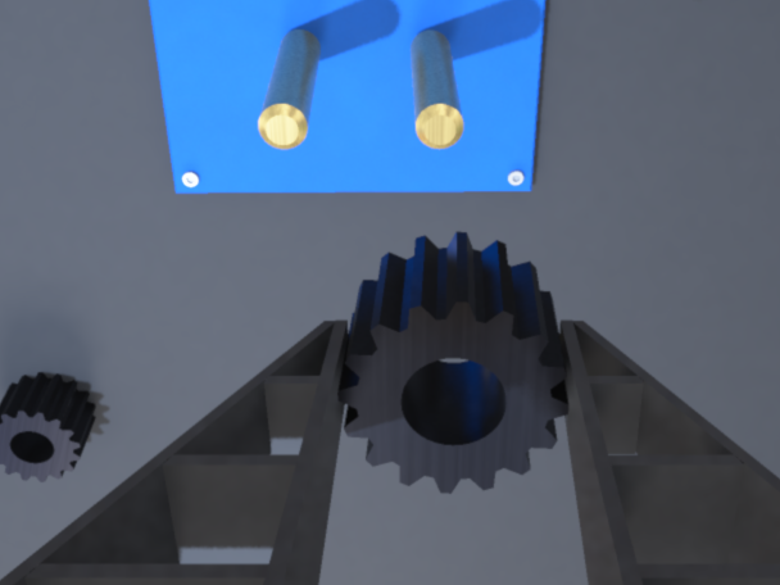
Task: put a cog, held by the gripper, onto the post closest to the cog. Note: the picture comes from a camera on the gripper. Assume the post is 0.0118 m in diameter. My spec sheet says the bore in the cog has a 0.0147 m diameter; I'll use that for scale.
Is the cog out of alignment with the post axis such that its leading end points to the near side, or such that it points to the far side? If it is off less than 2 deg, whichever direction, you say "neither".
Far side

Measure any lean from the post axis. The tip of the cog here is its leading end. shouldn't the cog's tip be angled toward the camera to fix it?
yes

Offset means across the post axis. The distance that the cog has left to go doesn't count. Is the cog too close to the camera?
Yes.

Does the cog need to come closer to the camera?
No.
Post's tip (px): (440, 130)
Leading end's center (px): (453, 323)
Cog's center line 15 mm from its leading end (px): (453, 376)
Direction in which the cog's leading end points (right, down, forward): [0.00, -0.46, 0.89]
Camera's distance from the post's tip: 23.6 cm
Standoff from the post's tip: 90.2 mm
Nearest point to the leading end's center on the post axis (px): (467, 351)
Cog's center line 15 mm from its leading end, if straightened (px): (460, 382)
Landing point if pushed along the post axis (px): (430, 108)
